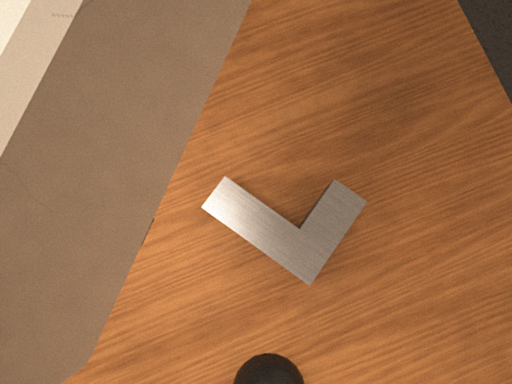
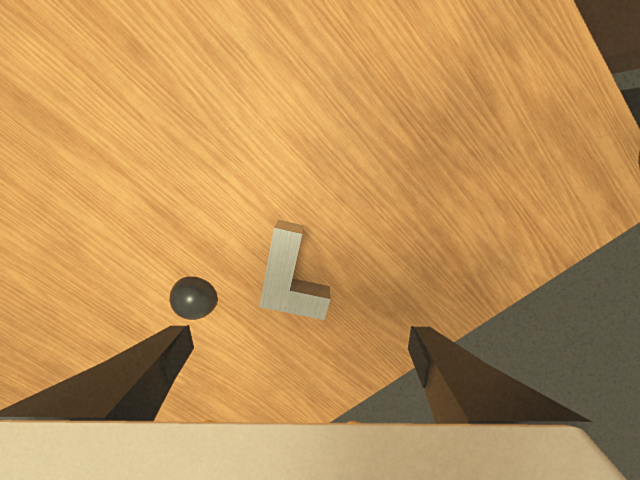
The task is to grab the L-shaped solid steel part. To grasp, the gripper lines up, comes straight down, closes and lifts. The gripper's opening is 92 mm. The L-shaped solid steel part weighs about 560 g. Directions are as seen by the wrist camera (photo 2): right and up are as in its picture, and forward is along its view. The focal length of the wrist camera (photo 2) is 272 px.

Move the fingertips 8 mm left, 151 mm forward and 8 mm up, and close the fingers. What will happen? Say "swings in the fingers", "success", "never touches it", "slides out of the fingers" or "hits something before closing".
success

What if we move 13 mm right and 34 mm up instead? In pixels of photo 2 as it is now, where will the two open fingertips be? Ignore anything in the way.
(222, 256) and (439, 256)

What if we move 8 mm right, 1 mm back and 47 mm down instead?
(211, 448) and (429, 450)

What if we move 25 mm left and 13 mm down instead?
(134, 367) and (350, 369)

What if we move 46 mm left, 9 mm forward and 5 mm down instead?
(100, 340) and (300, 341)
